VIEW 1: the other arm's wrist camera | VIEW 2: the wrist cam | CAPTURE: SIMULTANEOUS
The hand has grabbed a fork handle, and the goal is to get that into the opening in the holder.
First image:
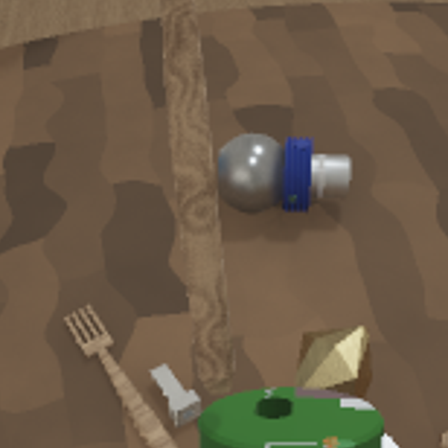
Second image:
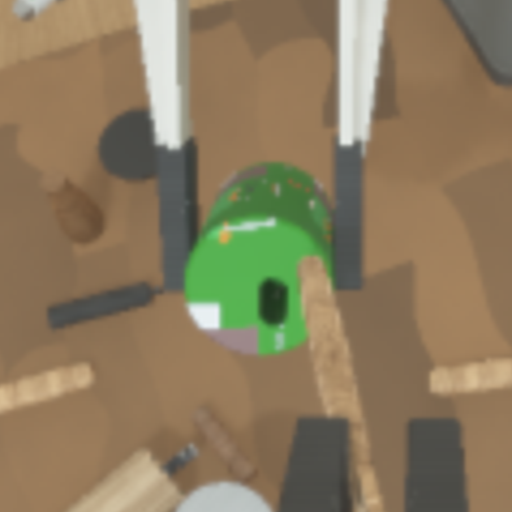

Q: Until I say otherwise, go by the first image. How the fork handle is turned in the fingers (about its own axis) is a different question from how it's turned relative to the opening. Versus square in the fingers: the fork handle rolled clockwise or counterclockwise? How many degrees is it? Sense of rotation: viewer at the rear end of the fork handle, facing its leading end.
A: counterclockwise, 5.6 degrees
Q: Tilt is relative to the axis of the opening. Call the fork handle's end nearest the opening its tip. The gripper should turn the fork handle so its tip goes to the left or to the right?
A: So the tip goes to the left.
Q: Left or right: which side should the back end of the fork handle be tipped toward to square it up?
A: Right
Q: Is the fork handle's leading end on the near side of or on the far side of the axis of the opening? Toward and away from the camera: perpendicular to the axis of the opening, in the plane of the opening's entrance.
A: near side
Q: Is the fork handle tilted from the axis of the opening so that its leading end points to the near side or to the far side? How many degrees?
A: far side, 1.1 degrees
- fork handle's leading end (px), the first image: (219, 388)
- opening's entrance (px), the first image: (274, 407)
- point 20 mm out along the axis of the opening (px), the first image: (274, 320)
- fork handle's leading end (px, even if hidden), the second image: (311, 275)
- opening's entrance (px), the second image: (273, 302)
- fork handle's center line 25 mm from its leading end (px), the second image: (318, 307)
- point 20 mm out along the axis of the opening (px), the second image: (268, 330)
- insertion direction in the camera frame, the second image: [-0.08, -0.44, 0.89]
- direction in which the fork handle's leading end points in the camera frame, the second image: [-0.17, -0.41, 0.89]
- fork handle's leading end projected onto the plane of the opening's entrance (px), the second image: (311, 265)
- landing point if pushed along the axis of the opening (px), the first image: (221, 423)
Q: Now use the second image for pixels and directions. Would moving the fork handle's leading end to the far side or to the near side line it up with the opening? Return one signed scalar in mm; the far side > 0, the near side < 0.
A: 11.6
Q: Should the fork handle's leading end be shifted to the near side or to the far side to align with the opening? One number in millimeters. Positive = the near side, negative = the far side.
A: -11.6
